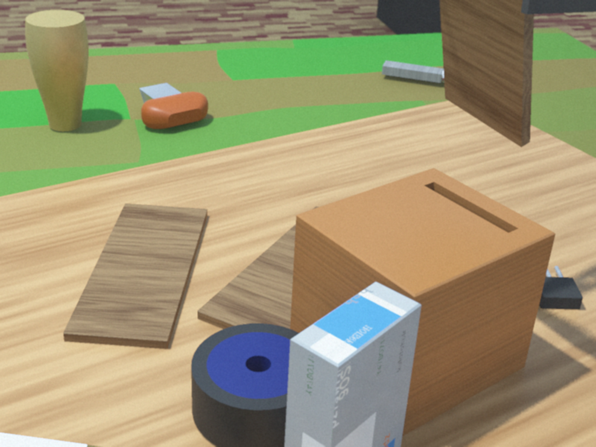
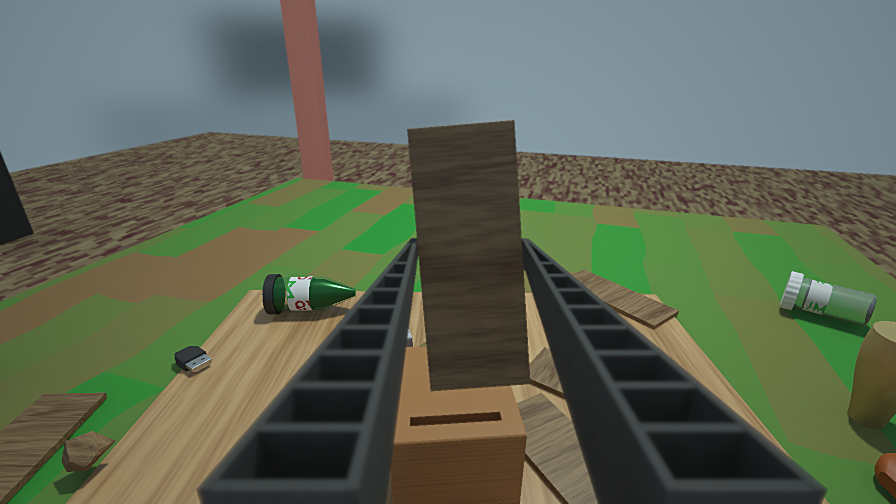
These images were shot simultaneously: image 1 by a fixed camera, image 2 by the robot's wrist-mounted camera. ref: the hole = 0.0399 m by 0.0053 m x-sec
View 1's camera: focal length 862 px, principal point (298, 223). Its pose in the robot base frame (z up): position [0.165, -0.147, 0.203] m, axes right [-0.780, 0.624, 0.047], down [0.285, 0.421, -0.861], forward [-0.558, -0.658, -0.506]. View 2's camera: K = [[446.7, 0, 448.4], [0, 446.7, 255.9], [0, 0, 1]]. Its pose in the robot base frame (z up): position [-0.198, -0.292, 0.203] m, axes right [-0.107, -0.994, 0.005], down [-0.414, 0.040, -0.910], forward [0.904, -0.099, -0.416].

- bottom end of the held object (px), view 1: (485, 119)
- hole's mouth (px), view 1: (469, 206)
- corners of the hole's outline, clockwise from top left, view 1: (423, 185), (434, 181), (518, 228), (508, 232)
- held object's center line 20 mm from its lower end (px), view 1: (485, 72)
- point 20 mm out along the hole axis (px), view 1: (478, 154)
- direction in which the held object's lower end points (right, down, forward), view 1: [0.16, 0.71, 0.69]
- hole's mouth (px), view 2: (455, 418)
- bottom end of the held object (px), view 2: (480, 385)
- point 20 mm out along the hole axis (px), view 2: (456, 382)
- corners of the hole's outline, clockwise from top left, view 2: (409, 417), (499, 411), (502, 420), (410, 426)
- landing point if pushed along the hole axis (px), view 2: (477, 437)
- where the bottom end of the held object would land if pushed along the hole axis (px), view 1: (474, 188)

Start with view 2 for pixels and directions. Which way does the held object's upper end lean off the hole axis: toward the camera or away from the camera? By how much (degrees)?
17 deg away

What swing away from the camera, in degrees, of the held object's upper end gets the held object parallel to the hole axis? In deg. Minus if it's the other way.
-17

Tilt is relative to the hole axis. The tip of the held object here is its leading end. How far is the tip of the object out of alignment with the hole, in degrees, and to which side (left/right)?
6 degrees, right

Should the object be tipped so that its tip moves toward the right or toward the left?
Its tip should move toward the left.

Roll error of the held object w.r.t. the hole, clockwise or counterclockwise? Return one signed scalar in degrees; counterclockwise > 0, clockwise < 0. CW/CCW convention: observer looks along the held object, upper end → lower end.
-5

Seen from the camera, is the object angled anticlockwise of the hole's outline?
No

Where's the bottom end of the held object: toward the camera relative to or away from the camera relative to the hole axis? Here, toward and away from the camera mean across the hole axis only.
toward

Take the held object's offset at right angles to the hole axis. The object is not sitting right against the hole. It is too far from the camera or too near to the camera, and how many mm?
Too near to the camera, by 9.9 mm.
